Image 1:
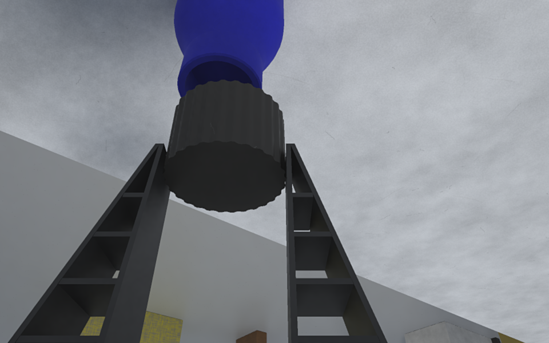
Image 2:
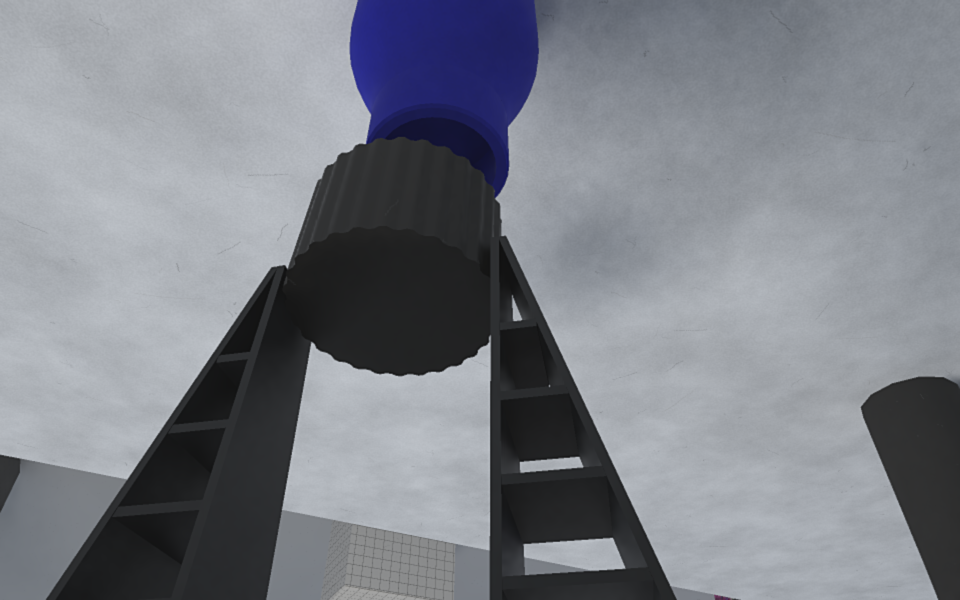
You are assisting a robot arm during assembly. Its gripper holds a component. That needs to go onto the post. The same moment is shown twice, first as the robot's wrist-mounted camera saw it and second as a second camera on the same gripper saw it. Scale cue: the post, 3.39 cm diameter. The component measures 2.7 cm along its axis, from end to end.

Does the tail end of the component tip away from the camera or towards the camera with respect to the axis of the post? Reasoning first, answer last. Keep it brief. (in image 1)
If it were straight, the component would be seen about 42° from end-on
It's seen about 46° from end-on
Its tail end leans 46 - 42 = 4° away from the camera, so its leading end points towards the camera
So: Away

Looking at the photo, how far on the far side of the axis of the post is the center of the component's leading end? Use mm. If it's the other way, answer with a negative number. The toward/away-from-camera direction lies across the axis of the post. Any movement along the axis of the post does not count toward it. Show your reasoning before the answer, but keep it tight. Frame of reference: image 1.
Image 1: leading end at (229, 122), post at (219, 90)
Image 2: leading end at (407, 218), post at (436, 168)
Let g be the gap along the axis, d the offset away from image 1's camera, and s the offset to the right in image 1
s ≈ 5.4 mm
In image 1 it looks 10.8 mm out along the axis: 0.62 g + 0.79 d - 0.02 s = 10.8
In image 2 it looks 11.1 mm out along the axis: 0.62 g - 0.78 d + 0.07 s = 11.1
Solving: g = 17.4 mm, d = 0.1 mm
So: 0.1

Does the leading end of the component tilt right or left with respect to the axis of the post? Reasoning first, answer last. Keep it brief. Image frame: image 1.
Leading end at (229, 122)
20 mm back along its center line: (226, 164)
If it were straight, that would be at (225, 162)
The difference has a component of 1.9 px right
At about 2.95 px/mm, that's 1.9 / 2.95 = 0.6 mm
Its tail end leans asin(0.6 / 20) = 2° that way, so its leading end points left
So: Left
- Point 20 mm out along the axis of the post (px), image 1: (214, 124)
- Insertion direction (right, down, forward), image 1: [0.00, -0.76, 0.66]
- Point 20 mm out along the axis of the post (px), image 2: (432, 227)
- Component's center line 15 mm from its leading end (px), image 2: (399, 266)
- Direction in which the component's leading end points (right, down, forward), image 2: [0.03, -0.71, 0.70]
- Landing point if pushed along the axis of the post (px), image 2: (413, 167)
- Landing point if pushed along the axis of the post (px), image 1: (233, 93)

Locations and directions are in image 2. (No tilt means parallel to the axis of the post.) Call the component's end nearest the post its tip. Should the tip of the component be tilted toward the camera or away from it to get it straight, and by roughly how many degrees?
Toward the camera, 3°

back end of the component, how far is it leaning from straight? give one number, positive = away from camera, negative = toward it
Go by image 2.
-3°
